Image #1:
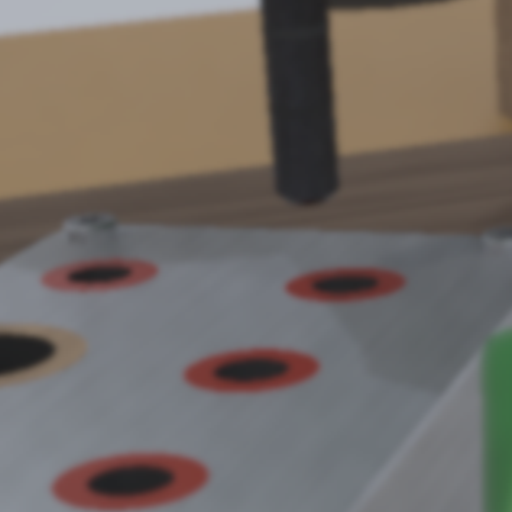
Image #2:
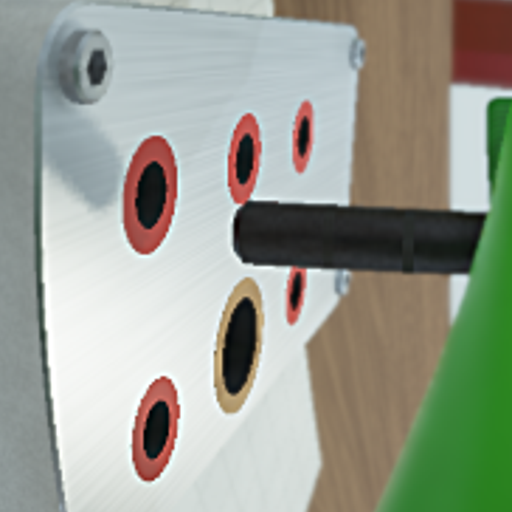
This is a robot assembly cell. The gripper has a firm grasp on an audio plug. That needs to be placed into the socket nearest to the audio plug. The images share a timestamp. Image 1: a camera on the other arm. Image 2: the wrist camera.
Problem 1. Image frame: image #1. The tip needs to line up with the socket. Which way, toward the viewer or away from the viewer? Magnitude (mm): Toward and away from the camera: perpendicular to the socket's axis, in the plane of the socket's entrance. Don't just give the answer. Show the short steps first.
Image #1: tip at (307, 197), socket at (345, 284)
Image #2: tip at (237, 231), socket at (151, 195)
Let g be the gap along the axis, d the offset away from image #1's camera, and s the offset to the right in image #1
s ≈ -3.1 mm
In image #1 it looks 8.6 mm out along the axis: 0.96 g + 0.28 d = 8.6
In image #2 it looks 8.9 mm out along the axis: 0.89 g - 0.38 d - 0.25 s = 8.9
Solving: g = 9.0 mm, d = -0.2 mm
Answer: away, 0.2 mm
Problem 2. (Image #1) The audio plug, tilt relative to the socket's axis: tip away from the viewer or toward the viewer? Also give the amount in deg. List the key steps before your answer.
Tip at (307, 197)
10 mm back along its center line: (300, 96)
If it were straight, that would be at (300, 93)
The difference has a component of 2.7 px toward the viewer
At about 2.1 px/mm, that's 2.7 / 2.1 = 1.3 mm
Its back end leans asin(1.3 / 10) = 7° that way, so its tip points away from the viewer
Answer: away, 7°
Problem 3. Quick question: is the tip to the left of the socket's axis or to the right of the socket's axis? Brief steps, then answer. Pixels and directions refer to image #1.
Tip at (307, 197), socket at (345, 284)
Gap along the axis ≈ 9.0 mm
Pushed straight in, it lands at (314, 287)
Its miss has a component of 31.5 px to the left
Scale that way ≈ 10.27 px/mm
Offset = 31.5 / 10.27 = 3.1 mm
Answer: left
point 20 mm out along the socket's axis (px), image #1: (332, 80)
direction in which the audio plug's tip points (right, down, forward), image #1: [0.04, 0.86, 0.51]
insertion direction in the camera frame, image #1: [0.05, 0.92, 0.39]
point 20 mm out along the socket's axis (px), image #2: (342, 220)
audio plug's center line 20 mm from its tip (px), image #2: (440, 242)
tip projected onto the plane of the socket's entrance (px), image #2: (157, 219)
